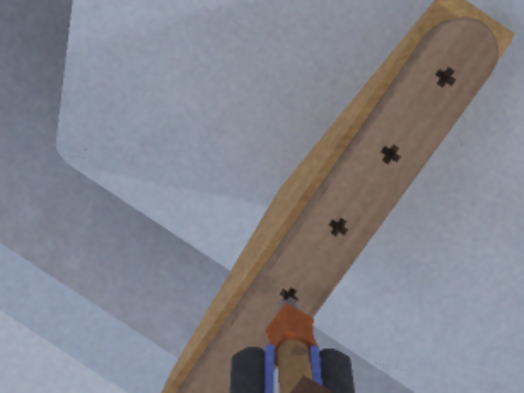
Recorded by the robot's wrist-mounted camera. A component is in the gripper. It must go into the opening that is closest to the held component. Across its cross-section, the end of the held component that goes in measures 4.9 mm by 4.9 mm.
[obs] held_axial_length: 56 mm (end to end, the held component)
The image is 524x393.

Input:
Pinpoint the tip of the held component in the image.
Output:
[287, 305]
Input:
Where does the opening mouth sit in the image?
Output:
[288, 296]
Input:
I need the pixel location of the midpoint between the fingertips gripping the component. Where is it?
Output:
[290, 355]
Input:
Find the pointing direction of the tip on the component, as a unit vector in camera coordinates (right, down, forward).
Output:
[-0.03, -0.26, 0.97]
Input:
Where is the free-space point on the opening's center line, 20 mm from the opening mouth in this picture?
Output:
[285, 329]
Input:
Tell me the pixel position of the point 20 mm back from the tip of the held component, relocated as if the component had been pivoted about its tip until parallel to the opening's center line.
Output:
[283, 340]
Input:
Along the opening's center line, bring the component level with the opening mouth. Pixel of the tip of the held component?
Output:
[288, 296]
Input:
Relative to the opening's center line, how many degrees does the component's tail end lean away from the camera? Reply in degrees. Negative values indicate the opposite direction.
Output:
5
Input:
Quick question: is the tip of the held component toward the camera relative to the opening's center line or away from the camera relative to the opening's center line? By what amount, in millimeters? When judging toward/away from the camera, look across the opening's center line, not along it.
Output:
0 mm
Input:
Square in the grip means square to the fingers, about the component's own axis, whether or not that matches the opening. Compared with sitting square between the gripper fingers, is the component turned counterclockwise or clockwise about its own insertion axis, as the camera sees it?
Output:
Clockwise
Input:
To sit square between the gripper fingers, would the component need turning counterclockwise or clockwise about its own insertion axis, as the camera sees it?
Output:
Counterclockwise
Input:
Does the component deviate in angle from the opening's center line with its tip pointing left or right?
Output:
Left
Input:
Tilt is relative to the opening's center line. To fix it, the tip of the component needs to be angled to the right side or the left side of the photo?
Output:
It needs to be angled to the right side.
